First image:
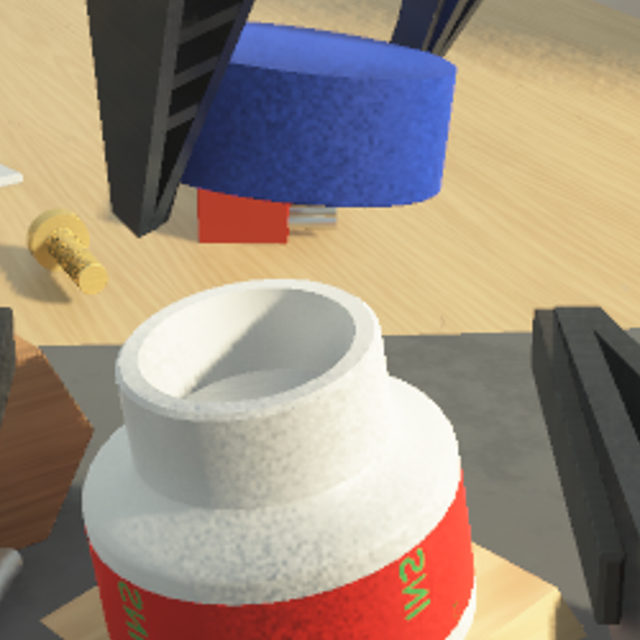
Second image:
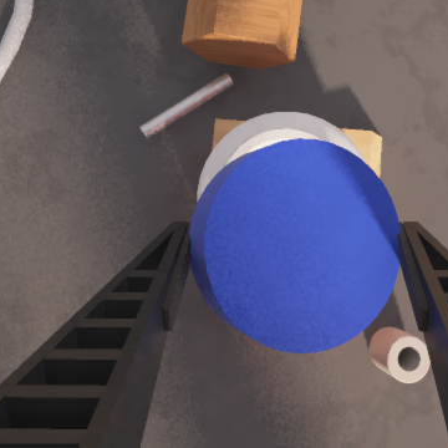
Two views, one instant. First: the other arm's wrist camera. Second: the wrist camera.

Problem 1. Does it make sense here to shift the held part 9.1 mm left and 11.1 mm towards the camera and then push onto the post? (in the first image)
No. That move goes the wrong way. Swing the held part's rear end 16 degrees left and 12 degrees towards the camera, pivoting on its leading end. Shift the held part 9.1 mm left and 11.1 mm away from the camera. Then push it straight on.
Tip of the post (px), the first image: [246, 342]
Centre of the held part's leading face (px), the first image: [277, 166]
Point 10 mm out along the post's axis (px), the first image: [236, 286]
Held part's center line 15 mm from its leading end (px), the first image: [290, 66]
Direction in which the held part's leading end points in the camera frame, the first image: [-0.12, 0.99, 0.11]
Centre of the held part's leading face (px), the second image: [282, 240]
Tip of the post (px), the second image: [284, 193]
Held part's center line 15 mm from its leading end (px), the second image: [303, 242]
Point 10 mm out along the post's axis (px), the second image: [284, 191]
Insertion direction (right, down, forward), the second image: [0.01, 0.20, 0.98]
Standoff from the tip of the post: 34.0 mm
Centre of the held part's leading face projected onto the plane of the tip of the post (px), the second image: [284, 241]
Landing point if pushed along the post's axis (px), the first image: [310, 367]

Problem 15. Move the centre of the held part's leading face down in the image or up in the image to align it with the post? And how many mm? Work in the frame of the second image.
Up, 14.4 mm

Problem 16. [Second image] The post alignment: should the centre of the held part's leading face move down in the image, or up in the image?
Up
